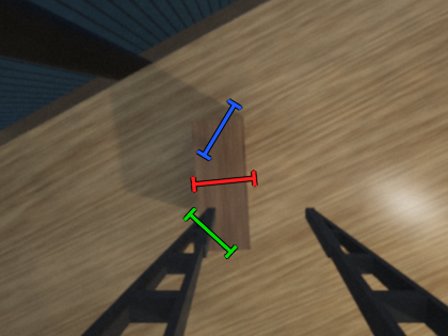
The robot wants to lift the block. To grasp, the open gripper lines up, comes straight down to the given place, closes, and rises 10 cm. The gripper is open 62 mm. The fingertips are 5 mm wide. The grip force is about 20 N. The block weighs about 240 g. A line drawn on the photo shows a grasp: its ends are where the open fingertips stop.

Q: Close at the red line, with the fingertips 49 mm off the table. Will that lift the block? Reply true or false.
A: true
